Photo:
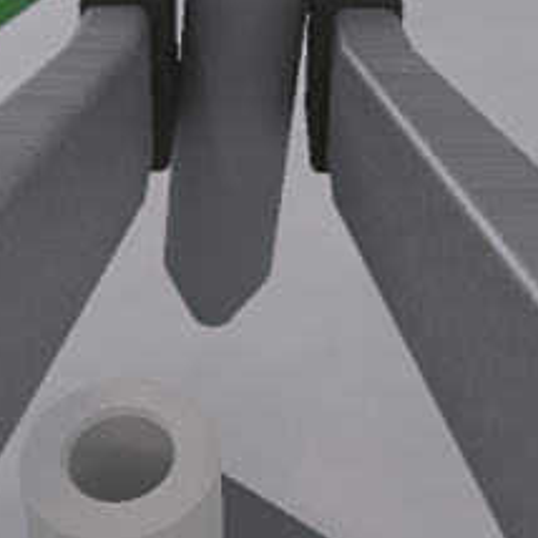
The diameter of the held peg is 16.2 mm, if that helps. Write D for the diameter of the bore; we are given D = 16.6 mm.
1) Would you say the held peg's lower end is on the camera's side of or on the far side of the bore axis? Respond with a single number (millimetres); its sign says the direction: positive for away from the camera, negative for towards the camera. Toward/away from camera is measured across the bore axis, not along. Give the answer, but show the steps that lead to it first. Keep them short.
Tip at (211, 312), bore at (121, 452)
Gap along the axis ≈ 21.1 mm
Pushed straight in, it lands at (213, 413)
Its miss has a component of 30.4 px away from the camera
Scale that way ≈ 4.99 px/mm
Offset = 30.4 / 4.99 = 6.1 mm
=> 6.1
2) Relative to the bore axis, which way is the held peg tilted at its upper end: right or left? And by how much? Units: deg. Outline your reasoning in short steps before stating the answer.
Tip at (211, 312)
50 mm back along its center line: (244, 14)
If it were straight, that would be at (206, 15)
The difference has a component of 38.9 px right
At about 7.6 px/mm, that's 38.9 / 7.6 = 5.1 mm
Its upper end leans asin(5.1 / 50) = 6° that way, so its tip points left
=> Right, 6 degrees
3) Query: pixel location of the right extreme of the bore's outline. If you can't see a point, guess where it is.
(174, 447)
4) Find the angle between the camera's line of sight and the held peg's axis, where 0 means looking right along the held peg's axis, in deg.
49 degrees
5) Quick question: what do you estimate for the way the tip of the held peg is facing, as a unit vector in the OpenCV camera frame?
[-0.11, 0.90, 0.42]
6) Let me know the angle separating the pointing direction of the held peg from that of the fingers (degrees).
90 degrees
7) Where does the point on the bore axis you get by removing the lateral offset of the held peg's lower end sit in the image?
(113, 349)
